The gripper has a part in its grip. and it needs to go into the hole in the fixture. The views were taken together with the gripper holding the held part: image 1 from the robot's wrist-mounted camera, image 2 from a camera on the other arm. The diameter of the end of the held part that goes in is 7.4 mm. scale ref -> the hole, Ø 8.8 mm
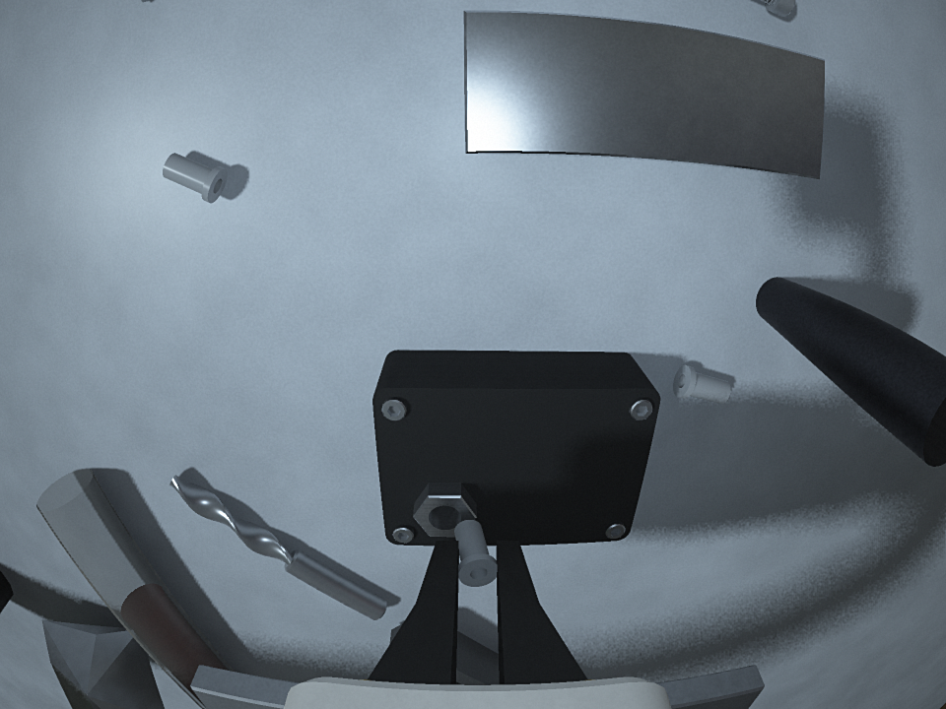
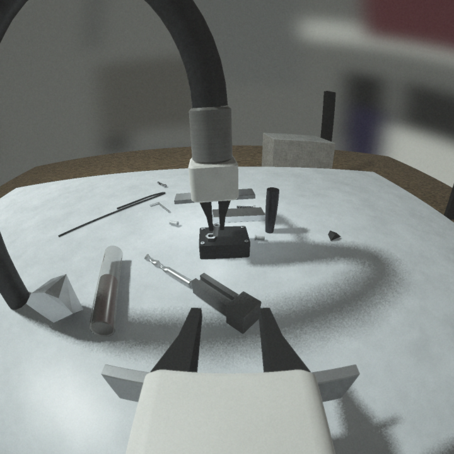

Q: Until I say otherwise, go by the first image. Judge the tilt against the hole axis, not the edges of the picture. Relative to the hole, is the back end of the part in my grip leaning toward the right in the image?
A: Yes
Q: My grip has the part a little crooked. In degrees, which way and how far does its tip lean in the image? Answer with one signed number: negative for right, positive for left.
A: 8°
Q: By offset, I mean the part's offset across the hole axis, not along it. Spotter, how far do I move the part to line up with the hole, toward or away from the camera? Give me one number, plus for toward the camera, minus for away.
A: +2.5 mm
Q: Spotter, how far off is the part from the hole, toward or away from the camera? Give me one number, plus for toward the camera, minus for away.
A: -2.5 mm
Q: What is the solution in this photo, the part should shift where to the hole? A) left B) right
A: A
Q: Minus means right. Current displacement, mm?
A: -6.2 mm
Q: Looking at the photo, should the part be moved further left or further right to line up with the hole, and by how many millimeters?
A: Further left, 6.2 mm
